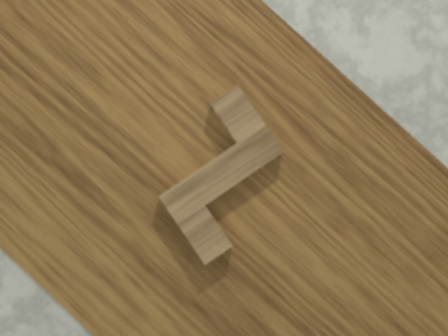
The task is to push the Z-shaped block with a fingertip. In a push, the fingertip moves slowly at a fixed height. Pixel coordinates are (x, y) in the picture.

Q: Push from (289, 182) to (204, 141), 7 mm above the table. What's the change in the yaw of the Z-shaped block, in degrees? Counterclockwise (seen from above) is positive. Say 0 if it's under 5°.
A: 40
